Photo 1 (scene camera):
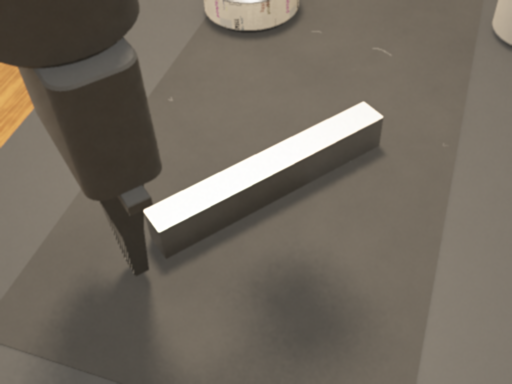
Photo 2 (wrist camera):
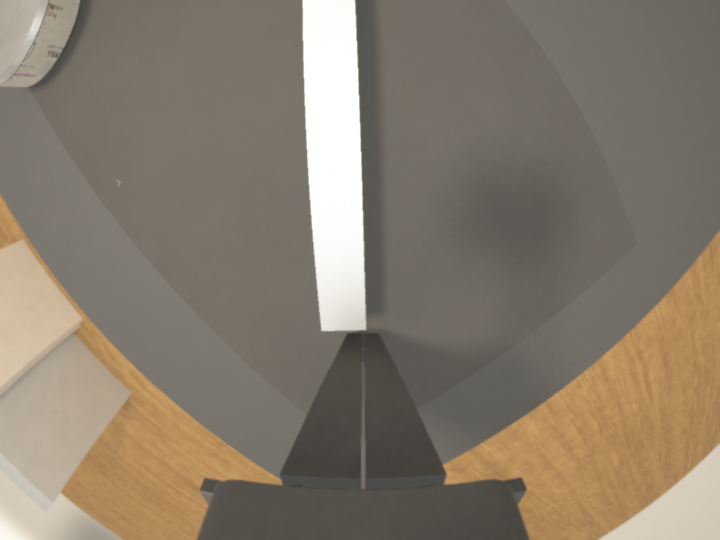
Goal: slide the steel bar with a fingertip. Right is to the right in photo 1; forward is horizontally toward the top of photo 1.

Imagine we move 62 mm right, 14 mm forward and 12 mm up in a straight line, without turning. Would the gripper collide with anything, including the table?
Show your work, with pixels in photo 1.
Path of the gripper's tip: (137, 265) to (242, 230)
Height above the table: 6 mm to 18 mm
After 13 mm, a finger hits the steel bar at (152, 222).
Answer: Yes.
